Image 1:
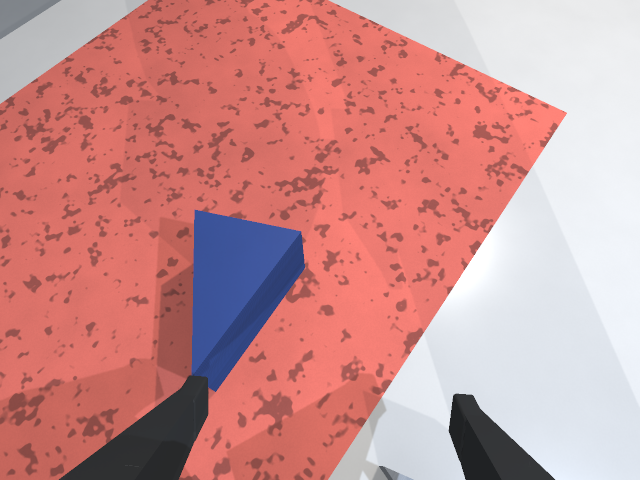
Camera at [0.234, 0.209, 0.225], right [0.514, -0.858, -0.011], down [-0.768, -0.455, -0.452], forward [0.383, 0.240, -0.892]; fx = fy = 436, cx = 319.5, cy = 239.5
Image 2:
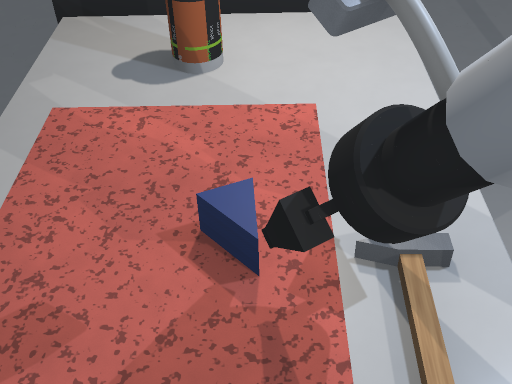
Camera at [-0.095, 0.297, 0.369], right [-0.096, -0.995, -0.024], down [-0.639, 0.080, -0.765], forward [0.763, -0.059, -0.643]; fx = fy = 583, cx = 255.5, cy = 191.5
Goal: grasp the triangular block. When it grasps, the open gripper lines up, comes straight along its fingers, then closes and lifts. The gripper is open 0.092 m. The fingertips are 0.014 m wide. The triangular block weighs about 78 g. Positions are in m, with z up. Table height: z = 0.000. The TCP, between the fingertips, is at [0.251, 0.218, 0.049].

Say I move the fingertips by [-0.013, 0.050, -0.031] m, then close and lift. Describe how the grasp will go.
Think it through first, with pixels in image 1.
Open fingertips: [121, 373] and [319, 386]
Their height above the table: 0.018 m
Way in: clear.
The fingers overlap it by 0.012 m from their tips.
Width at the pads: 0.005 m
Once gripped, the pads press on it about 20° from head-on.
Weight: about 78 g
Center of mass: [239, 284]
The pads can hold that.
Answer: It's held firmly, and lifts cleanly.

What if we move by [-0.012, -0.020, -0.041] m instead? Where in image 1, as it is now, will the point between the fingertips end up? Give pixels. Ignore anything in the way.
[353, 465]
